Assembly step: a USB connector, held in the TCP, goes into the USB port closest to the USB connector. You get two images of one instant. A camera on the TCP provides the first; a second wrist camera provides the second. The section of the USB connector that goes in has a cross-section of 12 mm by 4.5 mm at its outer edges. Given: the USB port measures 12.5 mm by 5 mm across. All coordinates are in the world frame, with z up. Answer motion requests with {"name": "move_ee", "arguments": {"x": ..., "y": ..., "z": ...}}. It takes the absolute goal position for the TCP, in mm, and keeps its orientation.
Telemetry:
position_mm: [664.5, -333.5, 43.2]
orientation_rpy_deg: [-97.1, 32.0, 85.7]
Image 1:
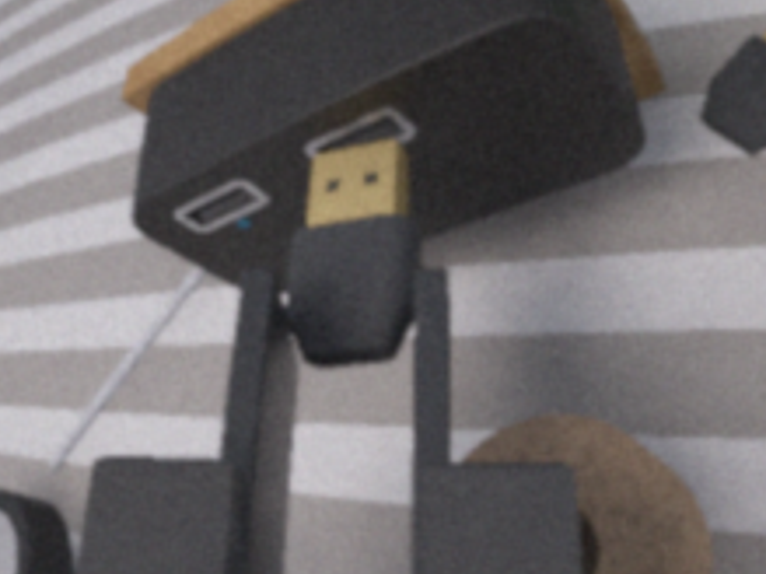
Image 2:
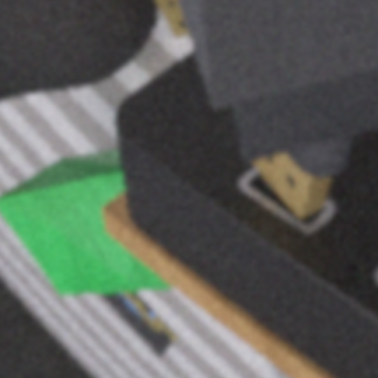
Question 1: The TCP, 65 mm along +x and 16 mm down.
{"name": "move_ee", "arguments": {"x": 729.5, "y": -333.5, "z": 27.2}}
